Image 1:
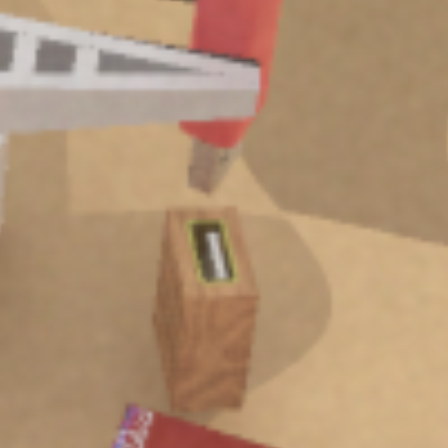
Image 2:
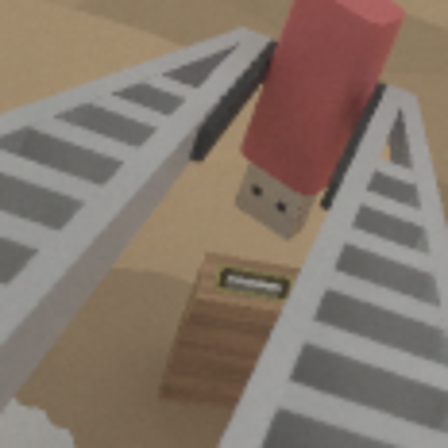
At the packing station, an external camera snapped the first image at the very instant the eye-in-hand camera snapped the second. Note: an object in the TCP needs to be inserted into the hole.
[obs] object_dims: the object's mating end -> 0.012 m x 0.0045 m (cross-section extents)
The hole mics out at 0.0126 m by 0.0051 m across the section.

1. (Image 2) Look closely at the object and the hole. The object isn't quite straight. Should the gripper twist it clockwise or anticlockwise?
anticlockwise

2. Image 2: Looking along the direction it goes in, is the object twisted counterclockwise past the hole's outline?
No.

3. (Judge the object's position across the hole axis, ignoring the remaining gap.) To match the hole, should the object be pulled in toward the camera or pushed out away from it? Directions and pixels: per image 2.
Pushed out

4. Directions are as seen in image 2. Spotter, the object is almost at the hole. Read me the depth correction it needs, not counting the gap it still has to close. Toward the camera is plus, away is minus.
-1.2 mm

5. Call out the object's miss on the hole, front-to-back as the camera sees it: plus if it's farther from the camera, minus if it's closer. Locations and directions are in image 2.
-1.2 mm

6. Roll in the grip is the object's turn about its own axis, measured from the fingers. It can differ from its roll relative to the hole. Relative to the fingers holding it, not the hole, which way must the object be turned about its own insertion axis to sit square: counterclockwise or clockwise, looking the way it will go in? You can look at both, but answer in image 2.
Counterclockwise

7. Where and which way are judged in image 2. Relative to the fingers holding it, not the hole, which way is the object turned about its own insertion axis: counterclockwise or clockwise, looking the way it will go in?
Clockwise

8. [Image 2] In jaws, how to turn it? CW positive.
-20°

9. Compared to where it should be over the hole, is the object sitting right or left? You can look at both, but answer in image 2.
left

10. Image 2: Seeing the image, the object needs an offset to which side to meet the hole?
The right

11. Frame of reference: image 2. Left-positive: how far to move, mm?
-2.2 mm
